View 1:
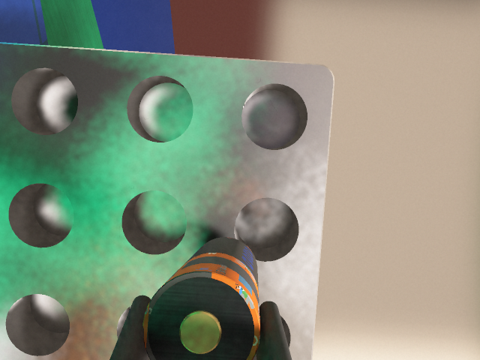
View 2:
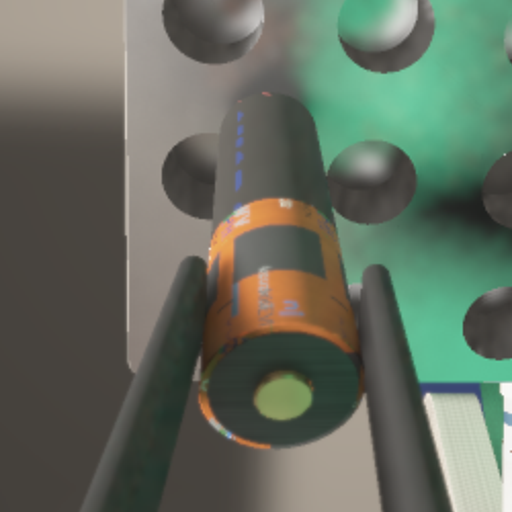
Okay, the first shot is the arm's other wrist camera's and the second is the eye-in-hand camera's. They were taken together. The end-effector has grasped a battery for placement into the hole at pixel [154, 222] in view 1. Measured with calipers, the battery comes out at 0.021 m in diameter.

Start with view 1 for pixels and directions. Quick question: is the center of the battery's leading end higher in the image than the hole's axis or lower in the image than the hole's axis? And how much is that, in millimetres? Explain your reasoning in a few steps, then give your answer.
Tip at (224, 269), hole at (154, 222)
Gap along the axis ≈ 5.8 mm
Pushed straight in, it lands at (225, 265)
Its miss has a component of 42.4 px down in the image
Scale that way ≈ 2.97 px/mm
Offset = 42.4 / 2.97 = 14.3 mm
Answer: 14.3 mm lower

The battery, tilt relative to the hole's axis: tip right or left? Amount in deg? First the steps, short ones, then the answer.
Tip at (224, 269)
50 mm back along its center line: (211, 305)
If it were straight, that would be at (219, 331)
The difference has a component of 8.8 px left
At about 4.59 px/mm, that's 8.8 / 4.59 = 1.9 mm
Its tail end leans asin(1.9 / 50) = 2° that way, so its tip points right
Answer: 2° right

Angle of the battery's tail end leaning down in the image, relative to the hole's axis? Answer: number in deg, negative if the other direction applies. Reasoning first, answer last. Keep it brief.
Tip at (224, 269)
50 mm back along its center line: (211, 305)
If it were straight, that would be at (219, 331)
The difference has a component of 25.6 px up in the image
At about 4.46 px/mm, that's 25.6 / 4.46 = 5.7 mm
Its tail end leans asin(5.7 / 50) = 7° that way, so its tip points down in the image
Answer: -7

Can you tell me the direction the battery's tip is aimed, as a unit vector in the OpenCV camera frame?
[0.03, 0.03, 1.00]

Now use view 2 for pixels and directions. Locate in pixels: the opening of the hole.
(371, 183)

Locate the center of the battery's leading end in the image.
(268, 136)

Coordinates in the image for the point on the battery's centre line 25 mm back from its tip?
(272, 198)

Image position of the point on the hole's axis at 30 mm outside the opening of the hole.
(391, 248)

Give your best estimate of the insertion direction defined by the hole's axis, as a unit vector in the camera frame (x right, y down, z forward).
[-0.08, -0.29, 0.96]

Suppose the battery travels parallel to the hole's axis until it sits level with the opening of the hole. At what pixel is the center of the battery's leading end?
(268, 126)
